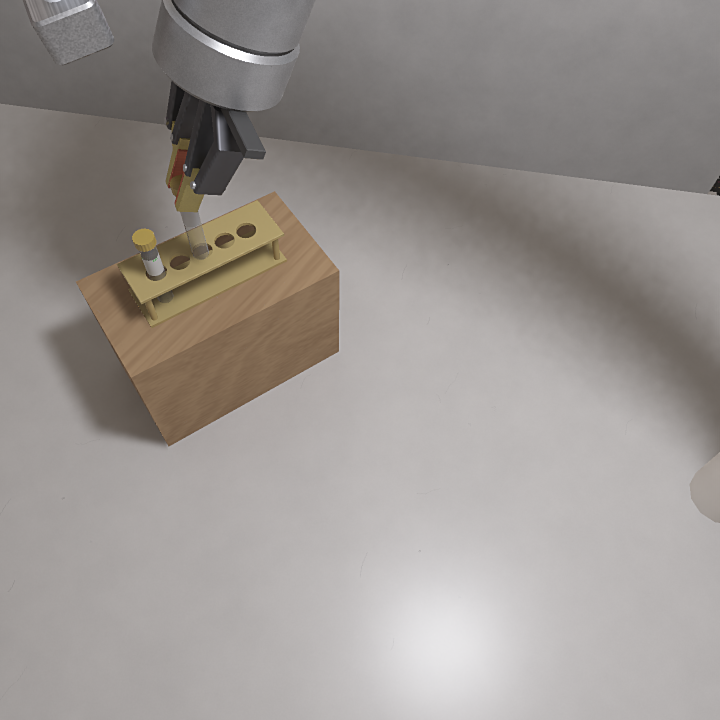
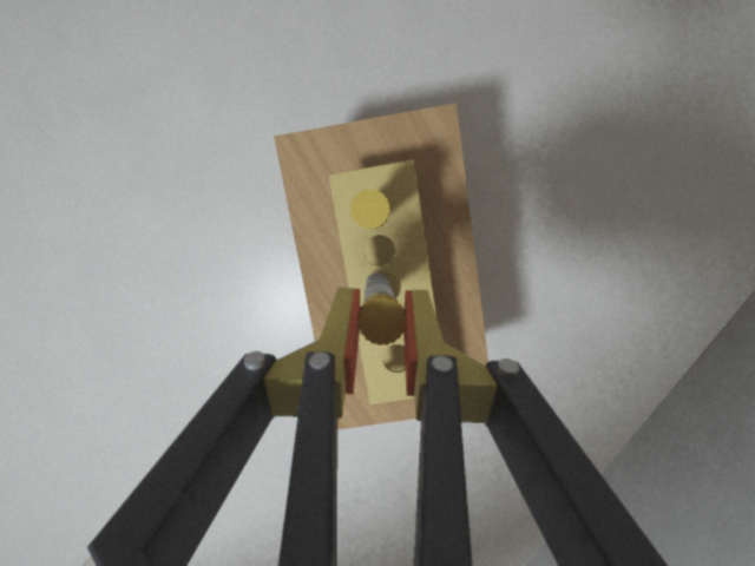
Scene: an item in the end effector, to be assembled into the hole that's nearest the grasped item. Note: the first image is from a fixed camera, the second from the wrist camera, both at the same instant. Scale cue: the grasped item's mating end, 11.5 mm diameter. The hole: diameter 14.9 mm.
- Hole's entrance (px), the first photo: (202, 250)
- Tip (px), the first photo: (201, 254)
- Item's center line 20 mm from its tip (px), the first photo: (195, 235)
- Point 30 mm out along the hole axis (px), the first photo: (194, 222)
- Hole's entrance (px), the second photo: (385, 287)
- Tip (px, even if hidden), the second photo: (377, 284)
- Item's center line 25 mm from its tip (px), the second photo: (378, 294)
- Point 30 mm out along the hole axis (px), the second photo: (385, 300)
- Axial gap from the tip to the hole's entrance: 1.5 mm
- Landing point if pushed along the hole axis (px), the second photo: (377, 283)
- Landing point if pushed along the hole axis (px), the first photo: (201, 255)
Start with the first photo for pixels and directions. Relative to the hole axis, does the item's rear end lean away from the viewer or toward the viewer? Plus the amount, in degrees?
Away, 2°
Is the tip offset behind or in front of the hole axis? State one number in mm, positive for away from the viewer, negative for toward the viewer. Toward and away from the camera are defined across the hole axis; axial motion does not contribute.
-4.1
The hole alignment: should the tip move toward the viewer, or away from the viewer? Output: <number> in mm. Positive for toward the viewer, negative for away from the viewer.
-4.1
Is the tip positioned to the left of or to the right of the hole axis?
Left
